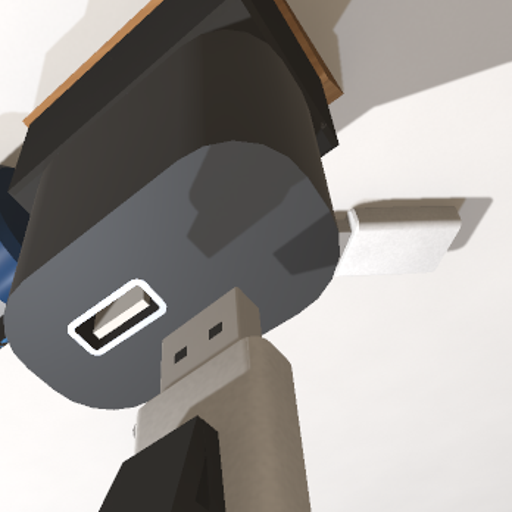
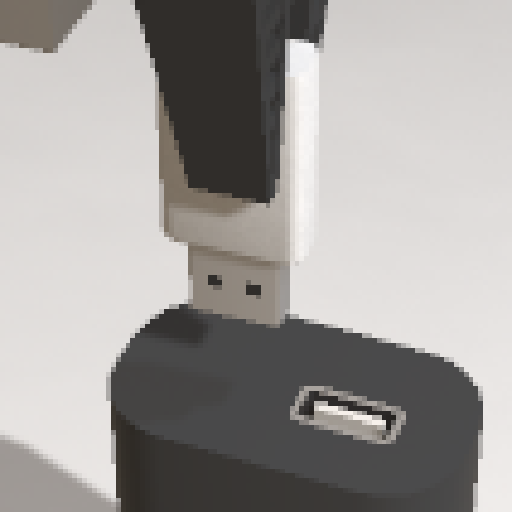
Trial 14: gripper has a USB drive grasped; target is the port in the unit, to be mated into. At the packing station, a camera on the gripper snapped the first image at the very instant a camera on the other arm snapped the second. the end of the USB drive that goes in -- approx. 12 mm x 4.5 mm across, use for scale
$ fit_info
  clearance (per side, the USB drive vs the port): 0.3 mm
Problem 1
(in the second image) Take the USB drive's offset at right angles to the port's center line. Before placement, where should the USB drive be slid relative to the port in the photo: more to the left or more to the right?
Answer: It should be slid more to the right.
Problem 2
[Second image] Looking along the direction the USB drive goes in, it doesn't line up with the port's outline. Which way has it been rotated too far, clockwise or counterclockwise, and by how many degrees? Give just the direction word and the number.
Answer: counterclockwise 4
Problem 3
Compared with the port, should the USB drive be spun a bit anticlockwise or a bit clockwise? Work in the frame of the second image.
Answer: clockwise
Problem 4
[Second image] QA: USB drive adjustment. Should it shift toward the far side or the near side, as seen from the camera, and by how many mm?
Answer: Near side, 6.8 mm
